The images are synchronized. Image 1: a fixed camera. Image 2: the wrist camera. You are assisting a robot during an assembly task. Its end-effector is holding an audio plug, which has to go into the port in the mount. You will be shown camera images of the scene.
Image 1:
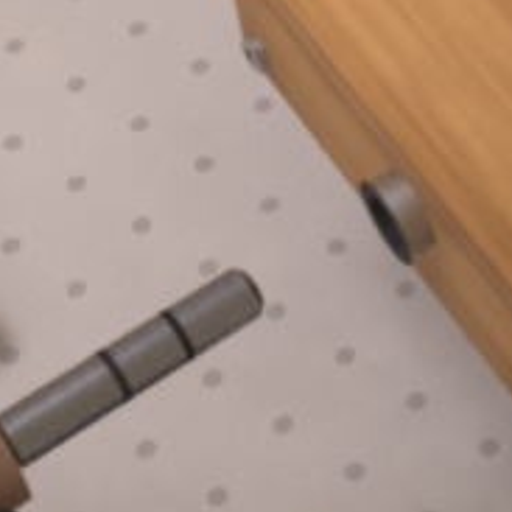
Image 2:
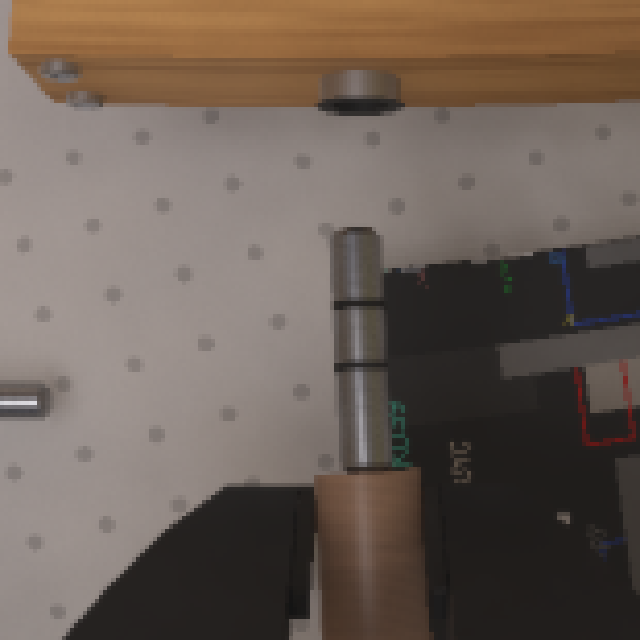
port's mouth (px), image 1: [385, 222]
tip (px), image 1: [253, 287]
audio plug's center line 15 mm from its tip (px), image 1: [130, 365]
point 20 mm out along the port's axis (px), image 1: [225, 317]
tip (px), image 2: [354, 230]
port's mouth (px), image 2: [360, 106]
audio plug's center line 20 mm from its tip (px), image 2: [362, 391]
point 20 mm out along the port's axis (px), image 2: [360, 262]
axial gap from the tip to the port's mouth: 16.1 mm
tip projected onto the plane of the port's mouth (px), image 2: [354, 103]
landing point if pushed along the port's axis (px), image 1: [381, 211]
